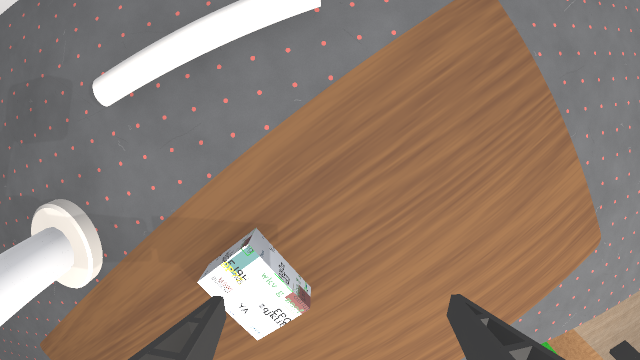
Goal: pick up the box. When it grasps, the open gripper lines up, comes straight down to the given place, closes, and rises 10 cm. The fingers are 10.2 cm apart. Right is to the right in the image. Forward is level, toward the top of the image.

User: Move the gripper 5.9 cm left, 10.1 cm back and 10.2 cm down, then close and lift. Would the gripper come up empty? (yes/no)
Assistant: yes
